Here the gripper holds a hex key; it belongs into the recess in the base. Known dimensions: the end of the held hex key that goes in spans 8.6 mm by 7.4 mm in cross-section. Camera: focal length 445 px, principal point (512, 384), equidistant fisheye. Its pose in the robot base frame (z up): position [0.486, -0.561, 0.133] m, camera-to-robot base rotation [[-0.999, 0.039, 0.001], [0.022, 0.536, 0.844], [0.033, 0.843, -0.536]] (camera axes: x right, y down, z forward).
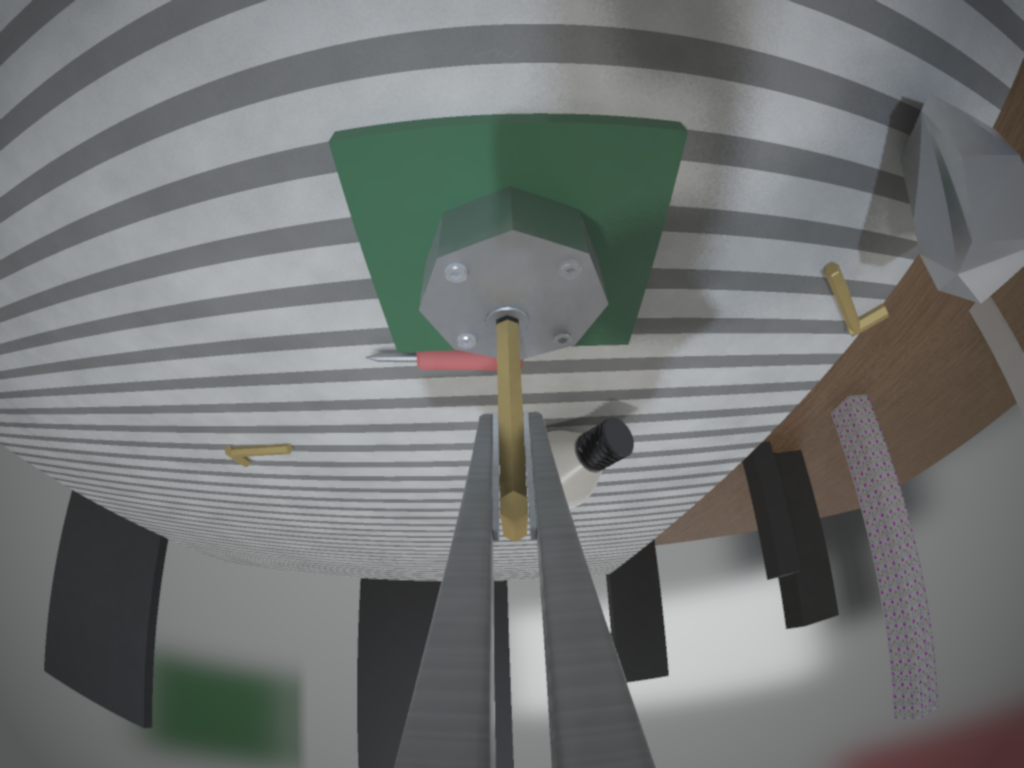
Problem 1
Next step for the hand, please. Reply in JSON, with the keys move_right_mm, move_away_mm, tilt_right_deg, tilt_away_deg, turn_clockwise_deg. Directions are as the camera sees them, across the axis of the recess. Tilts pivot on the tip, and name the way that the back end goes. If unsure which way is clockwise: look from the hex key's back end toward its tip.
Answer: {"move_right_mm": 0.0, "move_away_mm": 0.0, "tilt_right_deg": 0, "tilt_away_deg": 0, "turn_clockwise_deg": 0}

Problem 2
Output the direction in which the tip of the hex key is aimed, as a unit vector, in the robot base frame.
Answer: [0.00, 0.00, -1.00]

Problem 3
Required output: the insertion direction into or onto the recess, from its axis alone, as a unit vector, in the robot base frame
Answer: [0.00, 0.00, -1.00]

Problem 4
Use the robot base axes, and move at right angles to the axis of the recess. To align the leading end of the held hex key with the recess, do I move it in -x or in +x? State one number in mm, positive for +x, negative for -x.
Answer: 0.0

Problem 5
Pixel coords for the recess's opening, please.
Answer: (507, 323)

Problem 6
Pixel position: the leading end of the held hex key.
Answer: (507, 326)

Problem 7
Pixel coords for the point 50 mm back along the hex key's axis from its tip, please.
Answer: (512, 462)

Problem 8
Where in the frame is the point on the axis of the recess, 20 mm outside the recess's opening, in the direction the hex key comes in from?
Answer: (509, 370)

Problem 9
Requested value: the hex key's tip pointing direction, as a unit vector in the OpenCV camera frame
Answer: [-0.03, -0.84, 0.54]

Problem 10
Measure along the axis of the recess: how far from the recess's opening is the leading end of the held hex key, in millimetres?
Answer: 1.6 mm

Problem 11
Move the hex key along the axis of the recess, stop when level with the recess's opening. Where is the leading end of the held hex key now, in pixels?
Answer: (507, 323)

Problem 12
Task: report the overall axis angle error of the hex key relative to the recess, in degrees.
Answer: 0°
